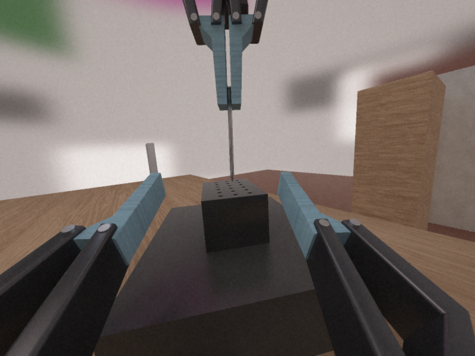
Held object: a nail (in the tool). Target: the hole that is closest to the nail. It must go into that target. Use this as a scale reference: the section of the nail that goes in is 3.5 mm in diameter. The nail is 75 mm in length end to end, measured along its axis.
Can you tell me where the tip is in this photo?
(232,181)
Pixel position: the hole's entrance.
(235,194)
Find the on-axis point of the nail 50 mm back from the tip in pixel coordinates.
(230,120)
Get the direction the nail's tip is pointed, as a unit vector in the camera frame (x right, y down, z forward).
[0.03, 0.99, 0.16]
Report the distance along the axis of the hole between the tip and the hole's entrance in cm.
1.10 cm
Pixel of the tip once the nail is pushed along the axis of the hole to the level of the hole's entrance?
(233,194)
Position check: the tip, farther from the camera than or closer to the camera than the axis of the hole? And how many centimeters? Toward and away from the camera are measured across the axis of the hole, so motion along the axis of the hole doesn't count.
Can't tell exactly from this view: probably between 0.70 cm closer and 0.70 cm farther. I'd look again from closer, or from another side.
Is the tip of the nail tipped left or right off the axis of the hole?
left
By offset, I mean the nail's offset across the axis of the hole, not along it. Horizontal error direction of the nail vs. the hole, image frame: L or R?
L
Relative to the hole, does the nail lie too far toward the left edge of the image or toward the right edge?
It lies too far toward the left edge.
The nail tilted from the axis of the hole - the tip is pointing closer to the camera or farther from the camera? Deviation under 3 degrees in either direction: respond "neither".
neither
